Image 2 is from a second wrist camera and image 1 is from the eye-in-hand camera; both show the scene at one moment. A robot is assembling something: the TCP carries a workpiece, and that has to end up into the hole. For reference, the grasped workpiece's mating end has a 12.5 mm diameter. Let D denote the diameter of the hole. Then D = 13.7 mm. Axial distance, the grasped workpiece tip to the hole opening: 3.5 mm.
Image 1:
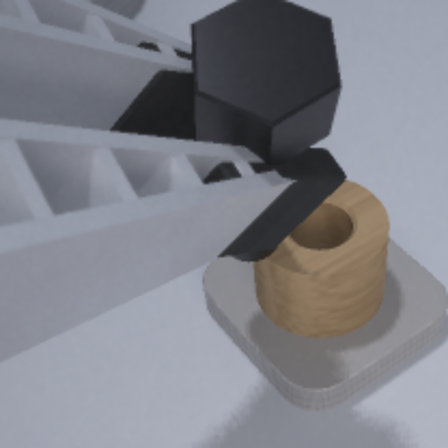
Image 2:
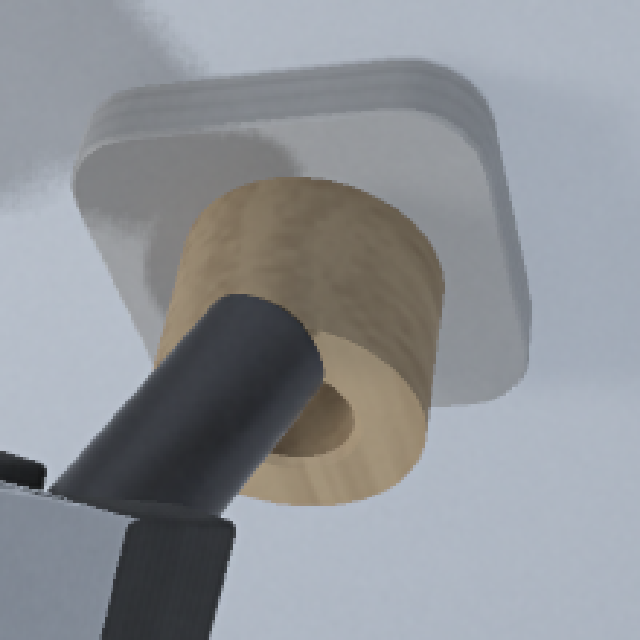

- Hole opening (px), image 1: (319, 222)
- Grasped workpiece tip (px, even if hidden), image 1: (249, 234)
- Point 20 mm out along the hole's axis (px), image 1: (320, 148)
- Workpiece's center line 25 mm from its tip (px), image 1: (253, 178)
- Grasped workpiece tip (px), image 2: (271, 341)
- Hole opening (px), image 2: (287, 421)
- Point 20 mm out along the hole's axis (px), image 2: (256, 580)
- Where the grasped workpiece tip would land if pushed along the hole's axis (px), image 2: (277, 314)
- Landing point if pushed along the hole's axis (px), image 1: (250, 246)
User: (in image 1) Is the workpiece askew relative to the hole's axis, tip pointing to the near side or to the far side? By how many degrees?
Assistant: 21° to the far side
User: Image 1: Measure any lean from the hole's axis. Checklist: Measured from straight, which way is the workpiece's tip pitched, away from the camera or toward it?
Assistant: The tip is pitched 21° away from the camera.
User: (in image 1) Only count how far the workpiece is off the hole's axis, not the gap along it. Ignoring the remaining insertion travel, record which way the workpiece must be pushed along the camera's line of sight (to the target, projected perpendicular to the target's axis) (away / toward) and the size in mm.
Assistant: Away, 6 mm
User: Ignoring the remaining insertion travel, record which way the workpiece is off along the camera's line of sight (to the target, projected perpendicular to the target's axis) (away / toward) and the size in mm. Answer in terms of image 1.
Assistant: Toward, 6 mm
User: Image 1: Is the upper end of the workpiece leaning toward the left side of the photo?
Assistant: No
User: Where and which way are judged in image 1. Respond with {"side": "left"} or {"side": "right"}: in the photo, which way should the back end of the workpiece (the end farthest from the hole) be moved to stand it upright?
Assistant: {"side": "left"}
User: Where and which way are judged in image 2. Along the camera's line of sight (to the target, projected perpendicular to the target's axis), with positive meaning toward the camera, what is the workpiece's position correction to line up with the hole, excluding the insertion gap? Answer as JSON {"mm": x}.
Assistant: {"mm": -15}
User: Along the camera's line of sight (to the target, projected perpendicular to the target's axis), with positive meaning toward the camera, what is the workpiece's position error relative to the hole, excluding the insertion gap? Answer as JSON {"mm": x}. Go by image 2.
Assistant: {"mm": 15}
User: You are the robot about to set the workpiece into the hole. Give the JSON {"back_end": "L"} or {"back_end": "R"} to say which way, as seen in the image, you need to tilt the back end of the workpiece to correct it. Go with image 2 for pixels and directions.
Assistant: {"back_end": "R"}
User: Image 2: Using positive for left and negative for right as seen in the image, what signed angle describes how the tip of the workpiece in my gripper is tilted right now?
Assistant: -22°
